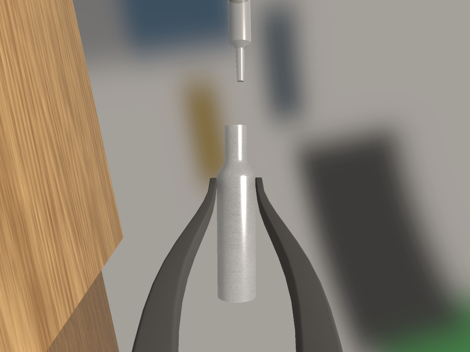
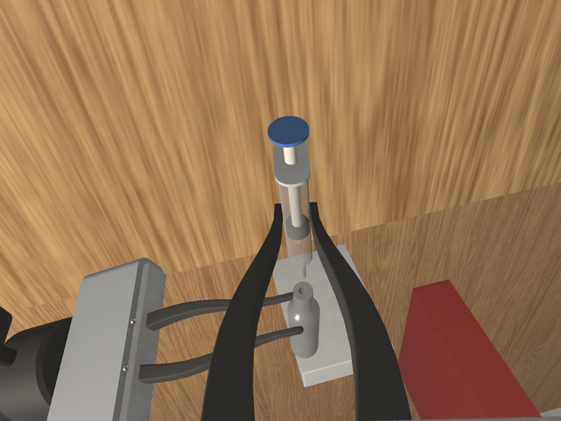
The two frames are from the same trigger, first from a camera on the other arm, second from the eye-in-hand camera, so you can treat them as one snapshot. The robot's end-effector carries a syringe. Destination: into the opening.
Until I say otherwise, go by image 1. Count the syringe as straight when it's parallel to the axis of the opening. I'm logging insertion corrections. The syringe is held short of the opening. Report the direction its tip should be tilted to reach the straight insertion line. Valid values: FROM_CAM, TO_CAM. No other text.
TO_CAM

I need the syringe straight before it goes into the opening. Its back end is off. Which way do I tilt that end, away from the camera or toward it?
Away from the camera.

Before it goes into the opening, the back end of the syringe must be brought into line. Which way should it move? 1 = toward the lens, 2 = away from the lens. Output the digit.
2

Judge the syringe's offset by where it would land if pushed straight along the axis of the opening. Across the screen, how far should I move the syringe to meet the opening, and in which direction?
3 mm to the left

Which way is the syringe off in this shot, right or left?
It's off to the right.
